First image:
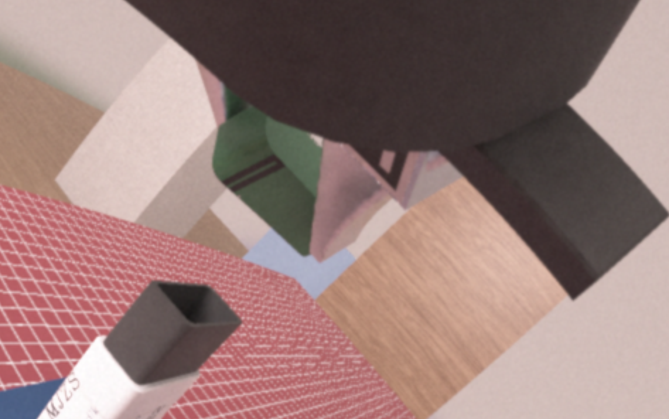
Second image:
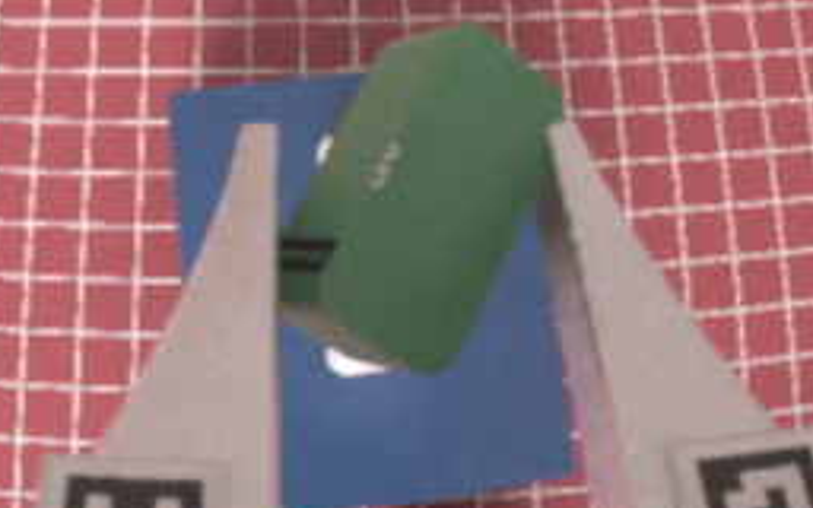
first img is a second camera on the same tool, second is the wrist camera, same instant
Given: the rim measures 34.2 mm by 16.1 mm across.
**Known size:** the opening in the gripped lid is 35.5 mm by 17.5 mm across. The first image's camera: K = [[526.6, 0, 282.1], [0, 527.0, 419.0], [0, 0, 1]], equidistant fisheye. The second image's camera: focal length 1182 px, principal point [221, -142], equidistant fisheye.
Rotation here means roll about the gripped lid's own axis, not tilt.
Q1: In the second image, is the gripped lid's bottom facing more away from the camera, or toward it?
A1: Away

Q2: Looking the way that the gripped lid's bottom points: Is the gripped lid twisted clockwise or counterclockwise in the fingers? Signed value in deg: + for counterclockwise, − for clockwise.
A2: -31

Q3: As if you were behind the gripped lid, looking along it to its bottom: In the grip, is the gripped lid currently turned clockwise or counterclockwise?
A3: Clockwise

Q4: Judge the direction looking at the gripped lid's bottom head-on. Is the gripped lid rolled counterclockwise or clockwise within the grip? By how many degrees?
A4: Counterclockwise, 31°
